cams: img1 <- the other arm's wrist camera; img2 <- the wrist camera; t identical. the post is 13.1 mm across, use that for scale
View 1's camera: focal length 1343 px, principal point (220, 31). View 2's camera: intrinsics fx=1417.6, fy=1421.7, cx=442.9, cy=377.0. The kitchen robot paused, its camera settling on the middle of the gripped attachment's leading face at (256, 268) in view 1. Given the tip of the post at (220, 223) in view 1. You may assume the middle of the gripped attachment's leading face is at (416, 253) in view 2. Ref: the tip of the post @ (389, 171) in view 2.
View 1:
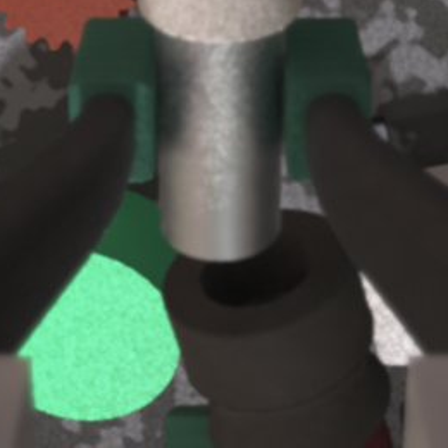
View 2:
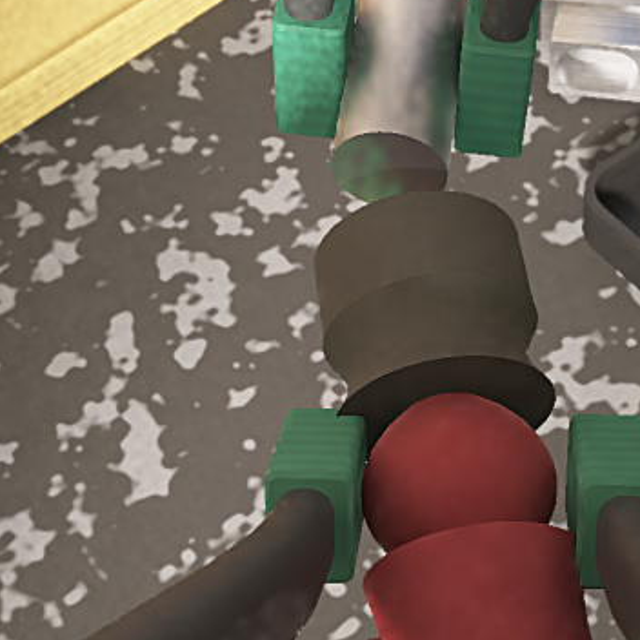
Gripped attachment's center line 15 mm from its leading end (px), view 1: (286, 366)
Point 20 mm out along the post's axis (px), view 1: (220, 366)
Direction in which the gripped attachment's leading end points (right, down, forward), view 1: [-0.25, -0.86, -0.45]
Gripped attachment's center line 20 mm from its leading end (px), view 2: (444, 411)
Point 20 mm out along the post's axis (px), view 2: (365, 321)
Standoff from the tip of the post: 8.4 mm
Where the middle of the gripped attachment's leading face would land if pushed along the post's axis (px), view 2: (424, 193)
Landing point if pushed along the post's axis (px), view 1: (257, 207)
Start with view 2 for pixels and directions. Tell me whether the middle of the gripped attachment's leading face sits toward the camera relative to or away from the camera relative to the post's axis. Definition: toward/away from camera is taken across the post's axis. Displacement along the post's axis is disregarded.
Away
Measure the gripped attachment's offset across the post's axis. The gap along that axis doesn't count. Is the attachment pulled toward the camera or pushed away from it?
pushed
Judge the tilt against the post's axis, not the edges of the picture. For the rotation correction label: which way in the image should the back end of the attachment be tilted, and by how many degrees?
Left, 15°
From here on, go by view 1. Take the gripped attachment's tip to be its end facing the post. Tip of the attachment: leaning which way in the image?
Left
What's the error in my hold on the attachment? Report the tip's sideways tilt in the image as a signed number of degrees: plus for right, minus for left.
-15°
